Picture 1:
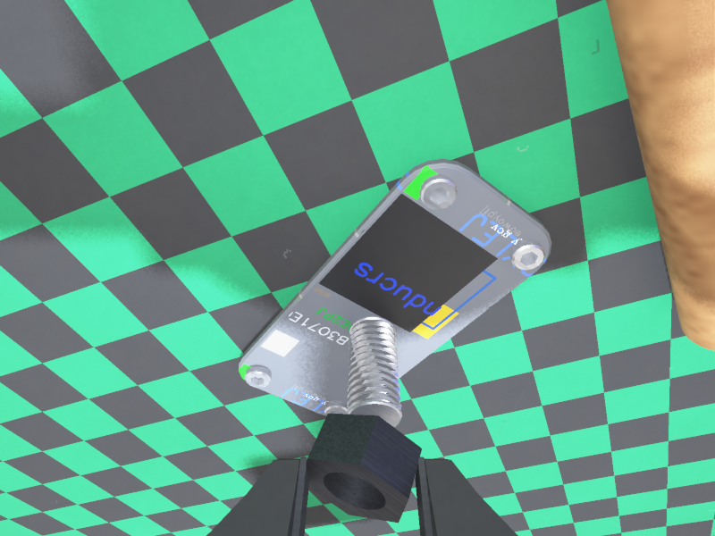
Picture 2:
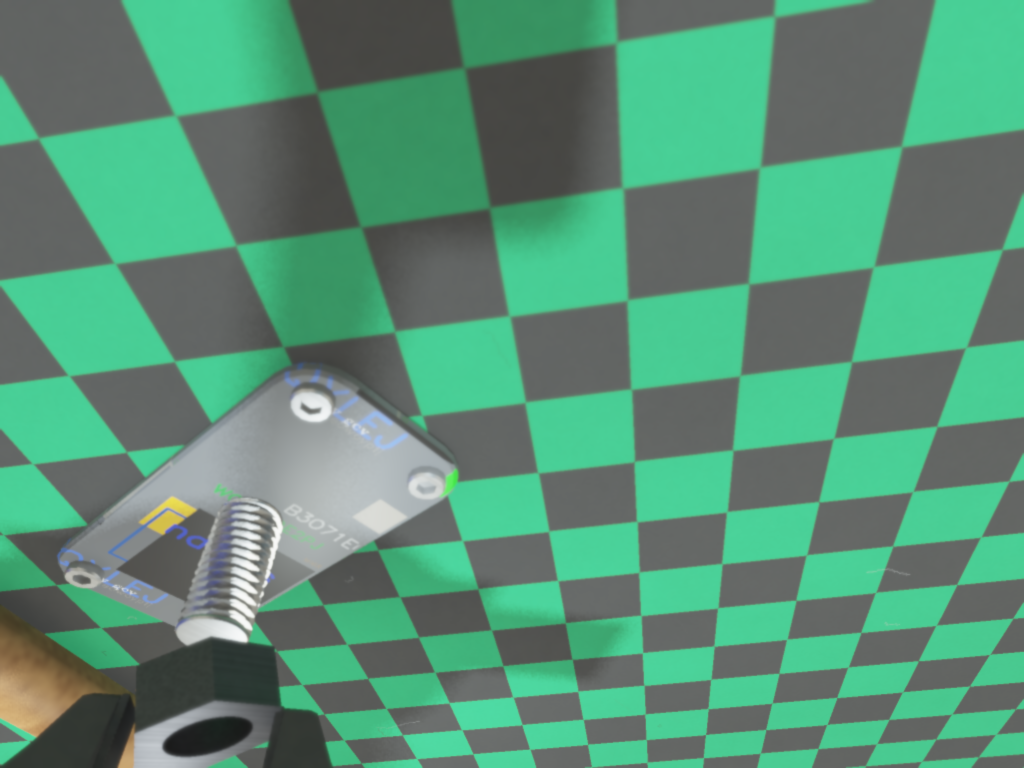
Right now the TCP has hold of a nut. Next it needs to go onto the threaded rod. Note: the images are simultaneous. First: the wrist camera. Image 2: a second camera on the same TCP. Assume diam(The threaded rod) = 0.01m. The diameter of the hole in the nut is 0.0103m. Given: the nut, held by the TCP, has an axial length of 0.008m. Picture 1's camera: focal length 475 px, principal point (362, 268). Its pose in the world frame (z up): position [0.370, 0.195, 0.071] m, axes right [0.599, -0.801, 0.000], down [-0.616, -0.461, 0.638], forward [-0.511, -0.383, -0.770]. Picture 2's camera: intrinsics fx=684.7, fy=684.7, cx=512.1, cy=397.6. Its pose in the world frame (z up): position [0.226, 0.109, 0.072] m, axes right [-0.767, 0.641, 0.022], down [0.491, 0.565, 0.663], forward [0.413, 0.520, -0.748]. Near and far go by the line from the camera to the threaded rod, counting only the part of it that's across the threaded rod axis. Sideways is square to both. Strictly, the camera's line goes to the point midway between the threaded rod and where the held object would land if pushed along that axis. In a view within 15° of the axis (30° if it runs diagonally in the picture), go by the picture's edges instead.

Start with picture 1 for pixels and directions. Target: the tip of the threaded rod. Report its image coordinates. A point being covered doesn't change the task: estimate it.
(374, 419)

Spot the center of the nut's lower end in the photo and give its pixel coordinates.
(371, 443)

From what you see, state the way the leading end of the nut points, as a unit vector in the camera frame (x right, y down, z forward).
[0.32, -0.61, 0.72]

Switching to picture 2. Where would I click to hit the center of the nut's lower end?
(205, 672)

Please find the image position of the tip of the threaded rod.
(211, 636)

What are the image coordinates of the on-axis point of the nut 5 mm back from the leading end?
(207, 709)

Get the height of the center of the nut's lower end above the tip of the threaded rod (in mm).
4.8 mm

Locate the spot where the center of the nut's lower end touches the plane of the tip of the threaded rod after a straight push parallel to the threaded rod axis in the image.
(216, 638)

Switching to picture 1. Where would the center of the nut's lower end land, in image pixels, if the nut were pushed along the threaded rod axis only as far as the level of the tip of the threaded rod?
(370, 418)

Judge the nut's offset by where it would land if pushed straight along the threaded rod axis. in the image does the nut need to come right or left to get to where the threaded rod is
right

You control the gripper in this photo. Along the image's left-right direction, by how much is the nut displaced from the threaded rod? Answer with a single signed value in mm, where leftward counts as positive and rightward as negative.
+0.6 mm

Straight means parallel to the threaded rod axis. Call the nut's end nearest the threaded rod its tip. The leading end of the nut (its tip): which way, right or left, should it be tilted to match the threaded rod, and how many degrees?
Left, 19°

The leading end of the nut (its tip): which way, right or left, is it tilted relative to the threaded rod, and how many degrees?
Right, 19°

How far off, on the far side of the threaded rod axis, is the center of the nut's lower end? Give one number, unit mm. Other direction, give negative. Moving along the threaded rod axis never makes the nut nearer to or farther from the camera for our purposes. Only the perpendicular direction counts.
-0.3
